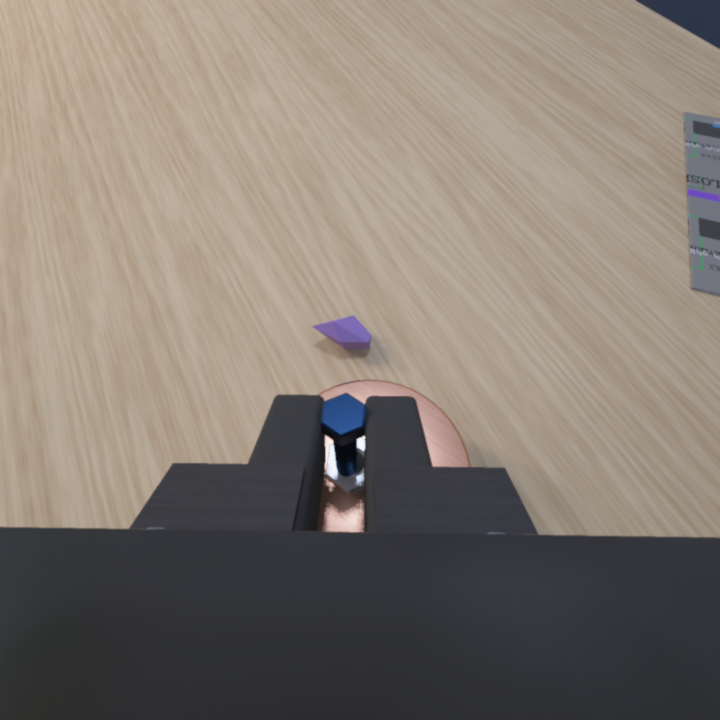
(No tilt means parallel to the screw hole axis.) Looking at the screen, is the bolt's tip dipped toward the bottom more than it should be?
Yes
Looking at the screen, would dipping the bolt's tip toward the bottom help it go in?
No
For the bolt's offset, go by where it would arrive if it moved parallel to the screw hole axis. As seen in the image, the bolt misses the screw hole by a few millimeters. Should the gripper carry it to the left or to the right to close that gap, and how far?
To the right, 1.6 mm
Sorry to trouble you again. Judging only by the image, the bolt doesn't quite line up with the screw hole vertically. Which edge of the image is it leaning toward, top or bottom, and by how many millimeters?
Bottom, 2.8 mm
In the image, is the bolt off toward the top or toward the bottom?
Bottom
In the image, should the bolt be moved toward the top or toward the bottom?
Top
